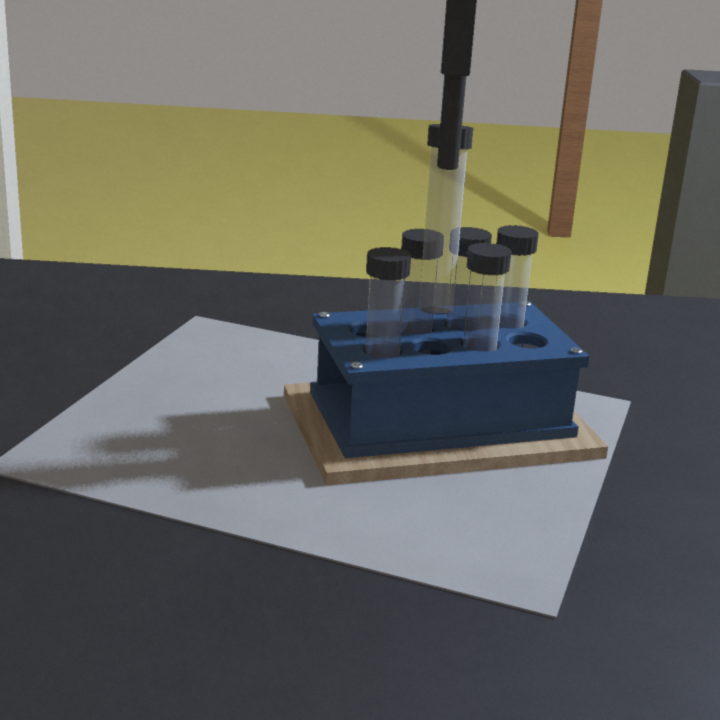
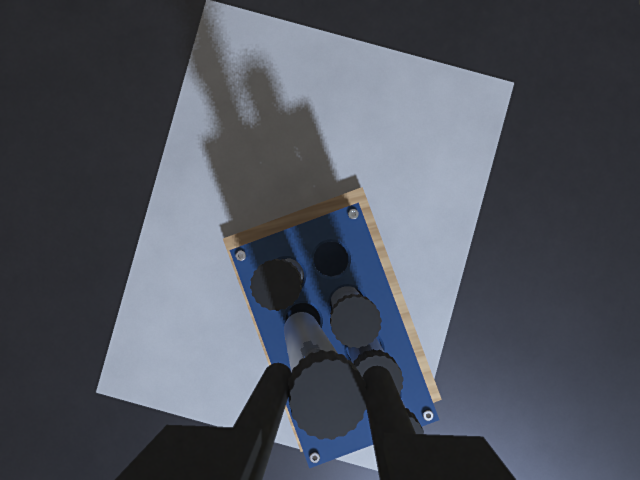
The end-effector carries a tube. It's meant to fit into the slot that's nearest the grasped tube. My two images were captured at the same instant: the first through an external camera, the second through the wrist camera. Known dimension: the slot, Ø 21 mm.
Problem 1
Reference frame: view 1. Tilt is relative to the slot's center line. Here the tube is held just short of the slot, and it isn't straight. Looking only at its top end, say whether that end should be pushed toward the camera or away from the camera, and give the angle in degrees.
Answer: Toward the camera, 8°

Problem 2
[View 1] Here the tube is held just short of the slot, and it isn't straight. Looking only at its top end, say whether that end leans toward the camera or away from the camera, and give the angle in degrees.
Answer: Away from the camera, 8°

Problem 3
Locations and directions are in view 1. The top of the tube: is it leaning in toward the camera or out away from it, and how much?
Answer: Out away from the camera, 8 degrees
